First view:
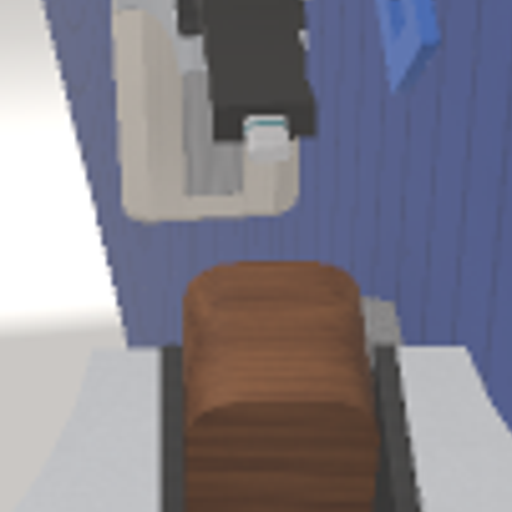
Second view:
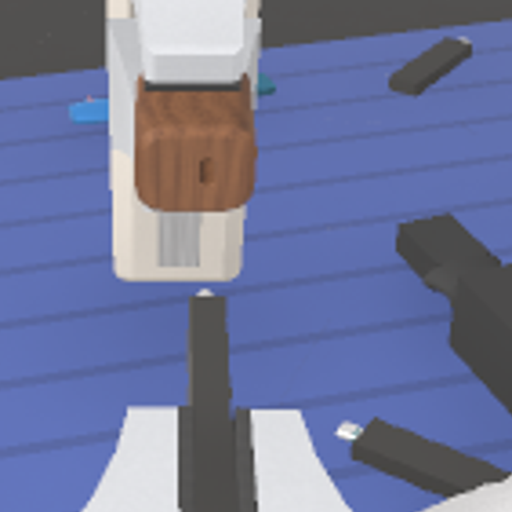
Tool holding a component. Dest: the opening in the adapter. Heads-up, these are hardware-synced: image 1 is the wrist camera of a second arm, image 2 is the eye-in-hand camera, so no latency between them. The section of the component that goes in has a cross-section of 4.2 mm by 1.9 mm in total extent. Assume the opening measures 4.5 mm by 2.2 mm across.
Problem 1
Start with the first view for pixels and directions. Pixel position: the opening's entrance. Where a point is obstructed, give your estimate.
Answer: (262, 342)
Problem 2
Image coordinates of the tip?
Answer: (270, 154)
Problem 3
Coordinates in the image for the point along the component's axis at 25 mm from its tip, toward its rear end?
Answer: (246, 8)
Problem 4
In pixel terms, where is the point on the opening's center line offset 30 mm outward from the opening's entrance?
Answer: (249, 128)
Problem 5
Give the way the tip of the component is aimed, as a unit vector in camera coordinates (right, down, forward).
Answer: [0.06, 0.66, -0.75]
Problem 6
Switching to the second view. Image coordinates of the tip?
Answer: (205, 301)
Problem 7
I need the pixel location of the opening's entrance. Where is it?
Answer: (207, 171)
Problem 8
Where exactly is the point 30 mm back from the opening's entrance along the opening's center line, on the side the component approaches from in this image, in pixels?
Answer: (215, 321)
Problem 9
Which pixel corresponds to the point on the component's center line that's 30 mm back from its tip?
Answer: (211, 478)
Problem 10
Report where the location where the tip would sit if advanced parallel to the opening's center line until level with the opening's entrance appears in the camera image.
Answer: (199, 181)
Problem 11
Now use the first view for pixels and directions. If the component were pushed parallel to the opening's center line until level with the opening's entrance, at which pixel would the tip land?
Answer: (283, 333)
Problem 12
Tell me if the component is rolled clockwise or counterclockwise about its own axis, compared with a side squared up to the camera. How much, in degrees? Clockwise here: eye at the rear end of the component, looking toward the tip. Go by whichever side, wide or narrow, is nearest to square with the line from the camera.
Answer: Can't tell exactly from this view: somewhere between 15 deg clockwise and 19 deg counterclockwise. I'd look again from closer, or from another side.
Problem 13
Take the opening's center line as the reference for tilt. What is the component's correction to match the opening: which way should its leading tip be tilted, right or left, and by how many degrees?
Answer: Left, 3 degrees
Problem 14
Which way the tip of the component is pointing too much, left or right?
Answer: It points too much to the right.
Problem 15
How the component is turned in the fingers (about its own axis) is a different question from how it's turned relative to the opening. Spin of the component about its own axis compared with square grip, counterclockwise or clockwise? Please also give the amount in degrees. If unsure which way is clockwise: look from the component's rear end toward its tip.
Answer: Can't tell exactly from this view: somewhere between 25 deg clockwise and 4 deg counterclockwise. I'd look again from closer, or from another side.
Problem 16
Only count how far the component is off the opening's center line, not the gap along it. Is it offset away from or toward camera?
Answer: Toward
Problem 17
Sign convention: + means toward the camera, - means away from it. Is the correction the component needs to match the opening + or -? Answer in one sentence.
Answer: The correction is -.
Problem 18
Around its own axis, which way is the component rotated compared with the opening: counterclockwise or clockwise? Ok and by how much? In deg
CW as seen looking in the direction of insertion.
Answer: Can't tell exactly from this view: somewhere between 20 deg clockwise and 8 deg counterclockwise. A closer look or another angle would help.
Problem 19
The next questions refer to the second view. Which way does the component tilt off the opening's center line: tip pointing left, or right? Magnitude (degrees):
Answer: 0 deg
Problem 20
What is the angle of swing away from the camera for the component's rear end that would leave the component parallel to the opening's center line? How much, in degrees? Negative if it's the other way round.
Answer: 3
